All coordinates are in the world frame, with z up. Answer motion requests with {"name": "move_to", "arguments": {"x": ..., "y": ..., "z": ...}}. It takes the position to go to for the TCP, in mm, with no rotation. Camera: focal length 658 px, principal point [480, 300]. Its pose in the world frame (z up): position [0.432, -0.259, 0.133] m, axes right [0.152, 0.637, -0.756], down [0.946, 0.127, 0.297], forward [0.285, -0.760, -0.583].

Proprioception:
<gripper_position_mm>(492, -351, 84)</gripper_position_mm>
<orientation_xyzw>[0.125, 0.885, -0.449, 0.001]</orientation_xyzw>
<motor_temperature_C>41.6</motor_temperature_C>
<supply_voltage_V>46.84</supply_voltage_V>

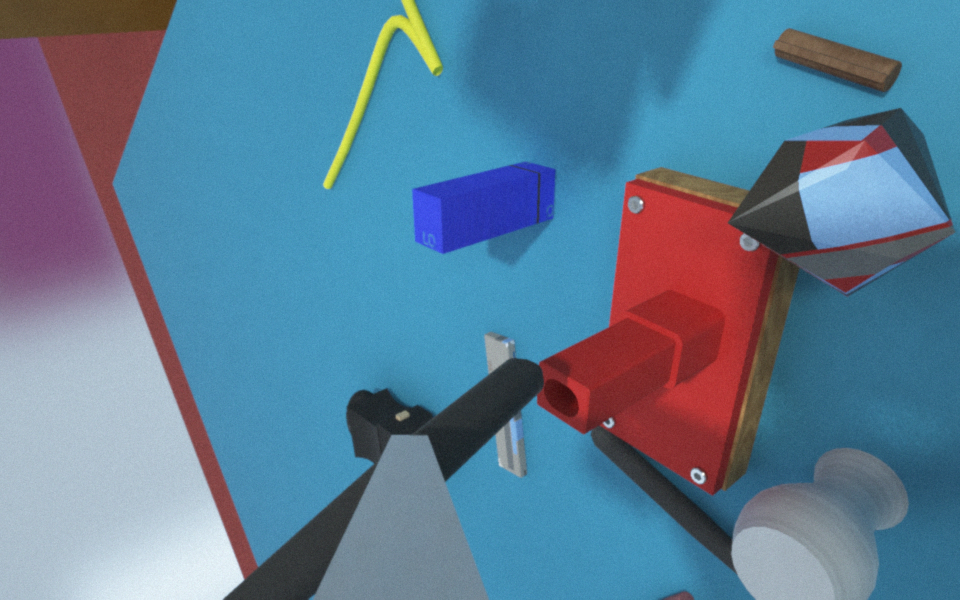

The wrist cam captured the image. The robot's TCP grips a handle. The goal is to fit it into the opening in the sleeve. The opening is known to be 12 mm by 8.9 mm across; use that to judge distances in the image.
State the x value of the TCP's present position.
492 mm
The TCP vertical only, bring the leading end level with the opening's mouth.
{"name": "move_to", "arguments": {"x": 492, "y": -351, "z": 72}}
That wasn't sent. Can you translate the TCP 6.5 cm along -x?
{"name": "move_to", "arguments": {"x": 427, "y": -351, "z": 84}}
